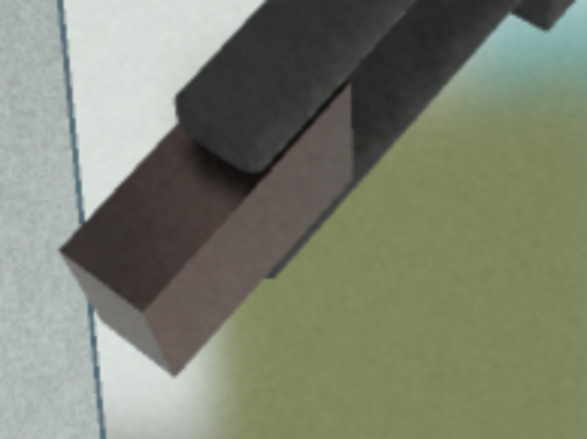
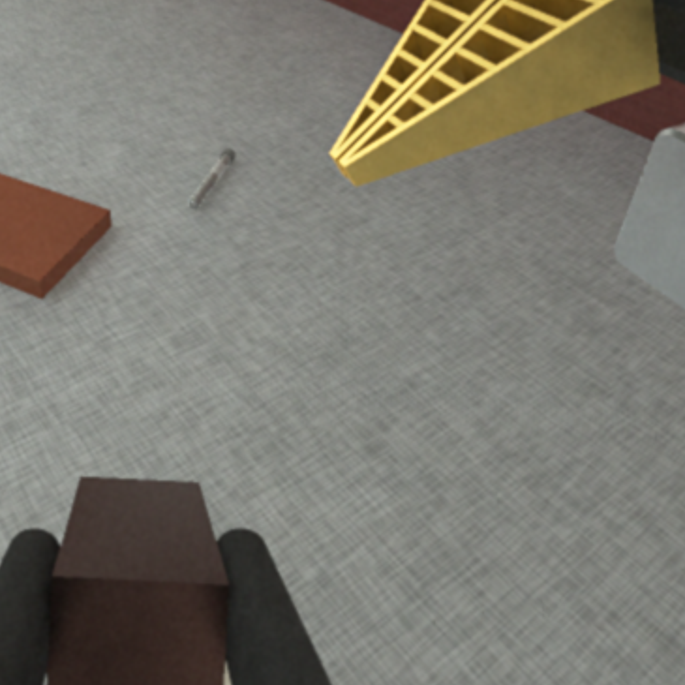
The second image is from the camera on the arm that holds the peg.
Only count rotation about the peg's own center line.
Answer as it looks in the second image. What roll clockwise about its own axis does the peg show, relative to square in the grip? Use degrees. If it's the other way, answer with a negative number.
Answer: 3
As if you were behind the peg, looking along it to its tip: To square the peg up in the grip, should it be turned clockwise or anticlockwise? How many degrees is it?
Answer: 3° anticlockwise
